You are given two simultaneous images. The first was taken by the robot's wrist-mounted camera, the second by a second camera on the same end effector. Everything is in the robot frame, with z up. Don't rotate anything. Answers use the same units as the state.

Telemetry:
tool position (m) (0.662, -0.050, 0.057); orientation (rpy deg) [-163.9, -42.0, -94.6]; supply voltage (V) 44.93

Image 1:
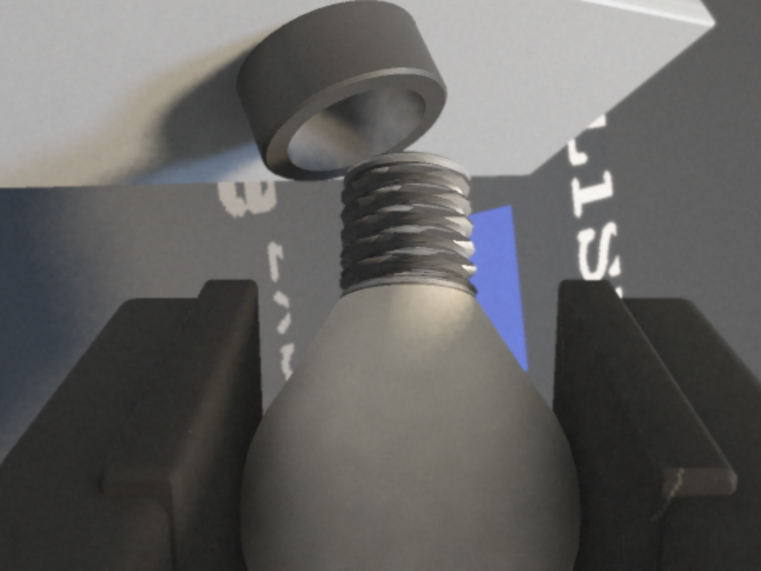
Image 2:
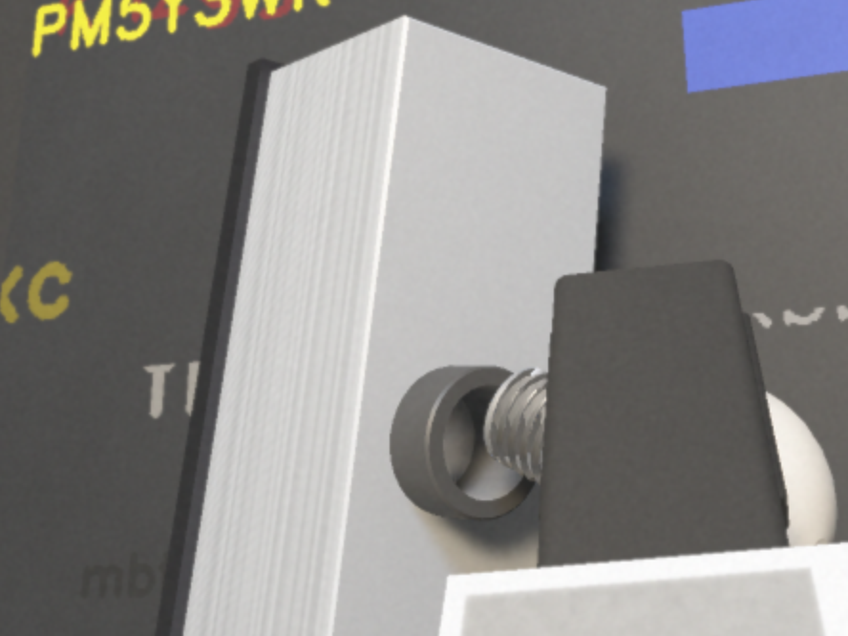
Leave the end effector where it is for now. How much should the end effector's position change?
(0.000, 0.000, 0.000)
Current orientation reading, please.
[-163.9, -42.0, -94.6]
